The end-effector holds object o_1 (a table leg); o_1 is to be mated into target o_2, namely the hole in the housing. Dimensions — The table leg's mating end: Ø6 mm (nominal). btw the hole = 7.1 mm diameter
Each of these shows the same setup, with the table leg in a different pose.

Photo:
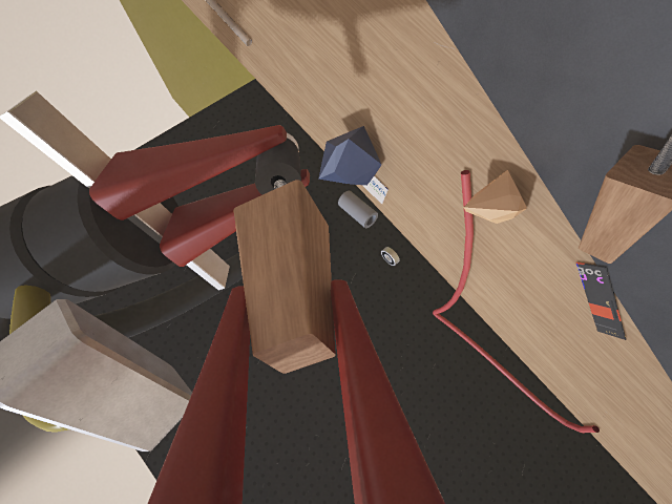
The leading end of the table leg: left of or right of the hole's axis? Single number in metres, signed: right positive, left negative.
0.0010
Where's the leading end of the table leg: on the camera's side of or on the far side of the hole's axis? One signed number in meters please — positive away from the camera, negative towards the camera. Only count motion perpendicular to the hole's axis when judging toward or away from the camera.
-0.0020

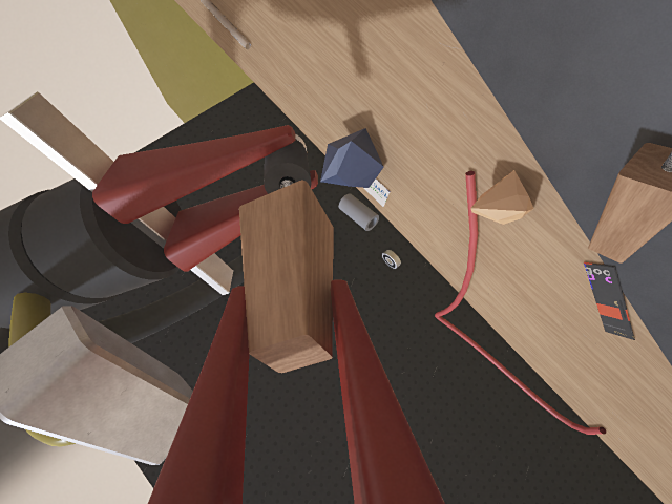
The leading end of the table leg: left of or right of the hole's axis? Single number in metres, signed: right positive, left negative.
0.0000
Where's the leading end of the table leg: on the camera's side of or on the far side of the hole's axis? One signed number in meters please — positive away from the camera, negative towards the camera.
0.0000
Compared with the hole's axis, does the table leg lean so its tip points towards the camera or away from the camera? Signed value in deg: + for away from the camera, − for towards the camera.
-0.8

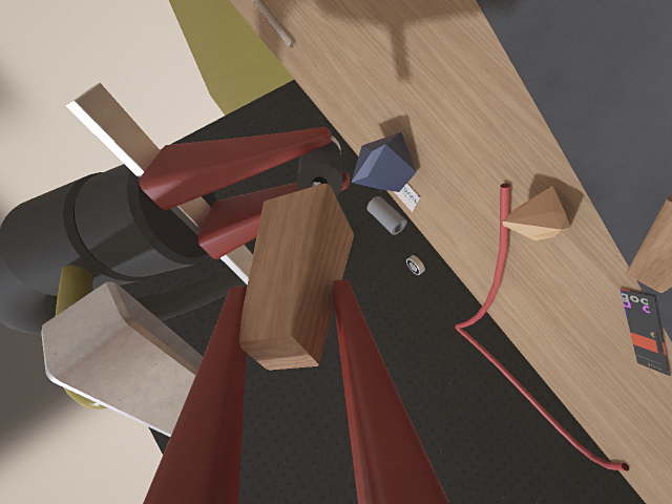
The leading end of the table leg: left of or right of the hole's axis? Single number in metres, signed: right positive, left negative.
-0.0008
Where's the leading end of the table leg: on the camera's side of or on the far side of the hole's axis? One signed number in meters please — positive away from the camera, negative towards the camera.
-0.0009
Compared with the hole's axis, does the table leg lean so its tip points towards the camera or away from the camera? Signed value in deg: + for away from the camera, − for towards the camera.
0.2

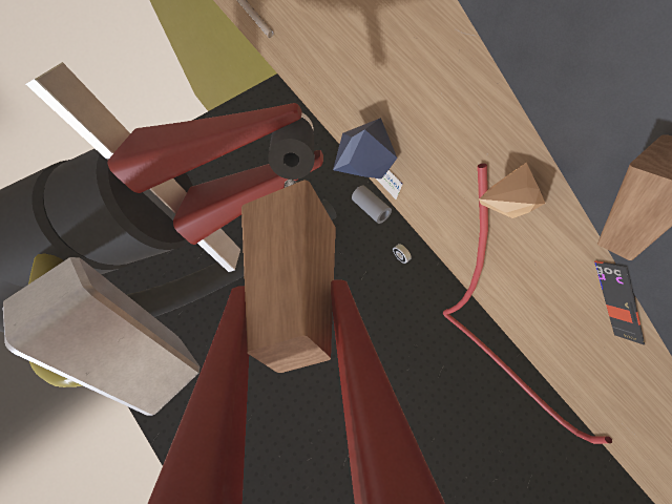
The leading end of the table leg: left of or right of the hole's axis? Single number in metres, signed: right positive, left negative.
0.0005
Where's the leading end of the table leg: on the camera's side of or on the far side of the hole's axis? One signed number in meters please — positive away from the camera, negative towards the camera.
0.0049
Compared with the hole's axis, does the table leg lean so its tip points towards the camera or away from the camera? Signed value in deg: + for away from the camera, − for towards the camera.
-0.1

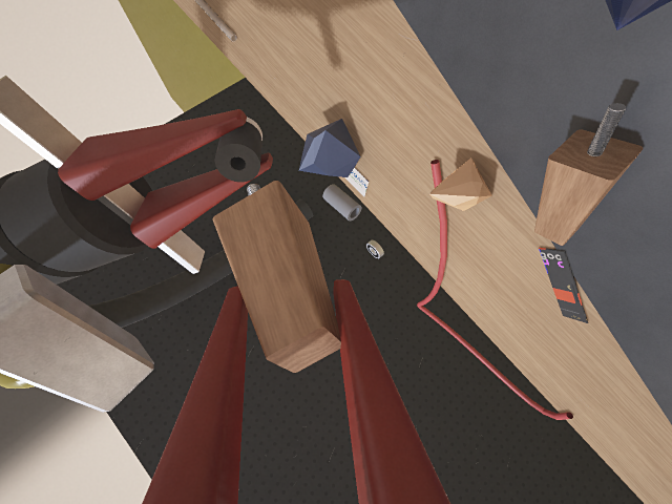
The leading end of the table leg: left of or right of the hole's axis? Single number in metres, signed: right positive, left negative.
0.0081
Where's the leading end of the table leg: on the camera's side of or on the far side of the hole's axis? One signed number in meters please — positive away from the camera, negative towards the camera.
-0.0030
